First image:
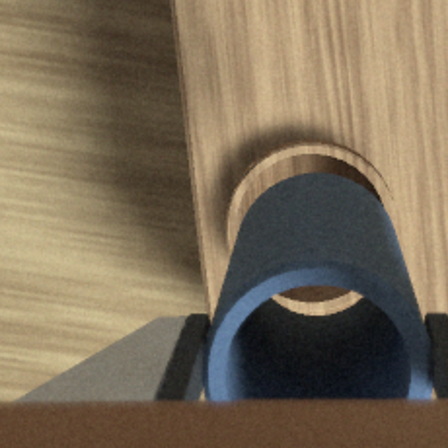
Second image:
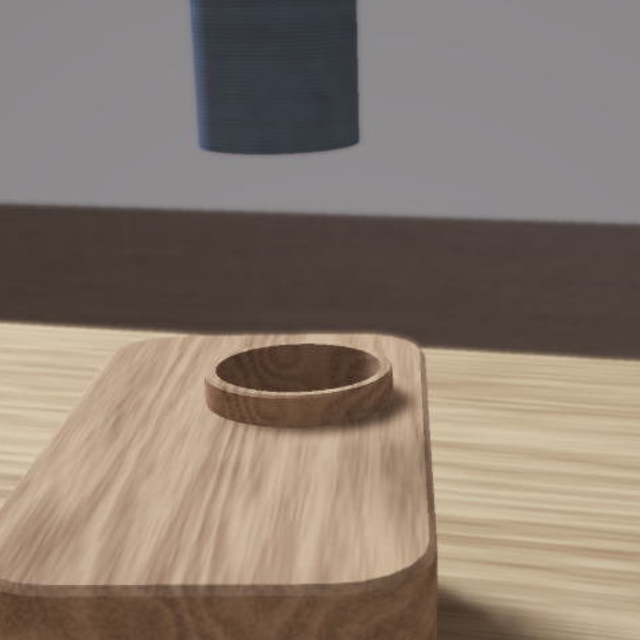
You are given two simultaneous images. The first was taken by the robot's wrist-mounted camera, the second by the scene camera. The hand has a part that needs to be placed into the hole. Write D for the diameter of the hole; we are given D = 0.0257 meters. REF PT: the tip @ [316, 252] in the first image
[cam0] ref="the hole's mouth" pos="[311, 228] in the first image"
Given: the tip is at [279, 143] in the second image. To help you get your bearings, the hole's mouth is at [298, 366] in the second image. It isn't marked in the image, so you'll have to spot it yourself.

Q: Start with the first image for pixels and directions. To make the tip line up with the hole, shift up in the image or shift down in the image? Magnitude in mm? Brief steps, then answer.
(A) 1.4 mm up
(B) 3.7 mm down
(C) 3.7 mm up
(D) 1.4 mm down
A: Tip at [316, 252], hole at [311, 228]
Gap along the axis ≈ 34.4 mm
Pushed straight in, it lands at [316, 207]
Its miss has a component of 21.7 px up in the image
Scale that way ≈ 5.82 px/mm
Offset = 21.7 / 5.82 = 3.7 mm
=> B
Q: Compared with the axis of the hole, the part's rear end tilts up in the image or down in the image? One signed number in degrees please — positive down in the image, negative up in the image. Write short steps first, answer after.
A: Tip at [316, 252]
50 mm back along its center line: [317, 364]
If it were straight, that would be at [317, 364]
The difference has a component of 0.0 px down in the image
At about 9.61 px/mm, that's 0.0 / 9.61 = 0.0 mm
Its rear end leans asin(0.0 / 50) = 0° that way
=> 0
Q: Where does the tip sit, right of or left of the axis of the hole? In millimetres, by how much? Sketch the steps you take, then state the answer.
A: Tip at [316, 252], hole at [311, 228]
Gap along the axis ≈ 34.4 mm
Pushed straight in, it lands at [316, 207]
Its miss has a component of 5.0 px right
Scale that way ≈ 5.92 px/mm
Offset = 5.0 / 5.92 = 0.8 mm
=> Right, 0.8 mm
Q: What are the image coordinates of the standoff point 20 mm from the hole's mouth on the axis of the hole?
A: [311, 255]
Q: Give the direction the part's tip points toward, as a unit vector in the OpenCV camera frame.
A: [0.01, -0.13, 0.99]
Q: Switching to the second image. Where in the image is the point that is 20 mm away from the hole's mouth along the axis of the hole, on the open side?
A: [293, 238]
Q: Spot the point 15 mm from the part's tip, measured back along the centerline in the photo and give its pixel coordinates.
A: [274, 32]
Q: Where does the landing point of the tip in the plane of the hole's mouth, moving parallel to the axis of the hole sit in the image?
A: [288, 373]
